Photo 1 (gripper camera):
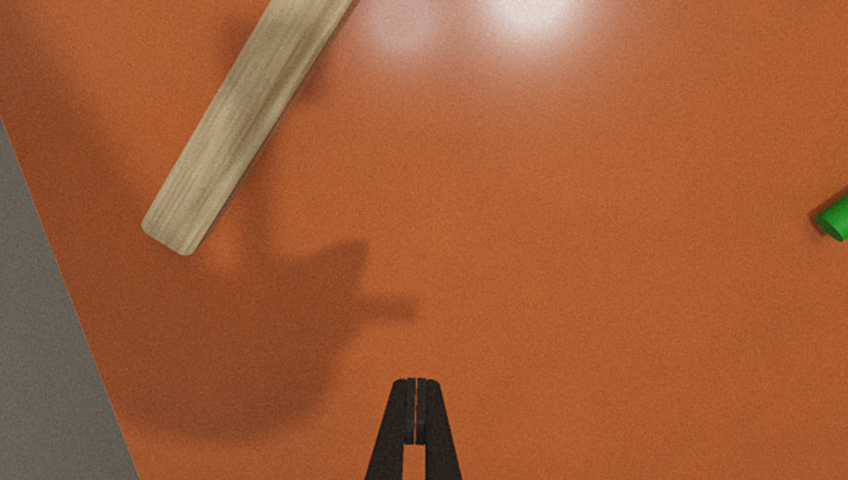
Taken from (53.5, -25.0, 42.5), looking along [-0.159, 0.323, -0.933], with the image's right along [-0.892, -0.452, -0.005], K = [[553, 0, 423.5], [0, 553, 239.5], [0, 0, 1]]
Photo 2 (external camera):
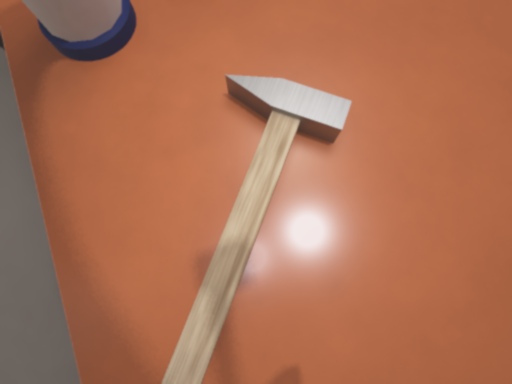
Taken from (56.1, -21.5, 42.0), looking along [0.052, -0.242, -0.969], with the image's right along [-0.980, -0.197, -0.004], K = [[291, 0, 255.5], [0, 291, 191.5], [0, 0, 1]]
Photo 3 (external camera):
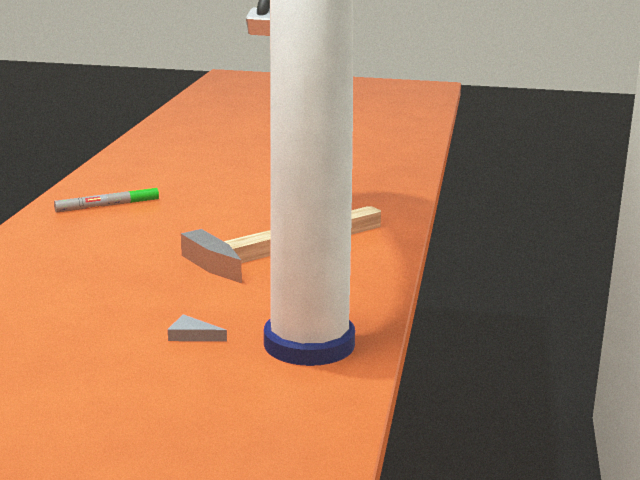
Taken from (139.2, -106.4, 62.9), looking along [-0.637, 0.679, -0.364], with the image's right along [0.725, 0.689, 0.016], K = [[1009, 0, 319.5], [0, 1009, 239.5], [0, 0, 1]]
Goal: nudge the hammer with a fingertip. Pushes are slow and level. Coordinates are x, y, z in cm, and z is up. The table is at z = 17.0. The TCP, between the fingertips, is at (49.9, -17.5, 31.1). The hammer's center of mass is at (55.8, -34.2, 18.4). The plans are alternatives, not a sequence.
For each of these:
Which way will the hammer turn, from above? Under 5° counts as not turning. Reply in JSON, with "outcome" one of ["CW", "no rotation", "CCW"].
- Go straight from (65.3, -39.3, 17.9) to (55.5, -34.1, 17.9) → {"outcome": "CCW"}
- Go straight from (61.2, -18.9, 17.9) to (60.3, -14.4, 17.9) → {"outcome": "no rotation"}
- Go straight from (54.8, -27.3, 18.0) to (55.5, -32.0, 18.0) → {"outcome": "CW"}
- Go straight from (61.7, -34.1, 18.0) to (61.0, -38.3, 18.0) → {"outcome": "CW"}
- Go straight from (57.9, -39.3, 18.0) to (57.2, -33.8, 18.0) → {"outcome": "CCW"}
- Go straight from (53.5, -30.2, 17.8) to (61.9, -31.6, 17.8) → {"outcome": "CW"}
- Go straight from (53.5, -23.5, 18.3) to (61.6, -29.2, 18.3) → {"outcome": "CW"}
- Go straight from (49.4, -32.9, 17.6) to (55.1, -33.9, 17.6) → {"outcome": "no rotation"}
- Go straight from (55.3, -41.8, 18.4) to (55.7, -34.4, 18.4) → {"outcome": "no rotation"}
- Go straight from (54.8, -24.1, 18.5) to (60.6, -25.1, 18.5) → {"outcome": "CW"}
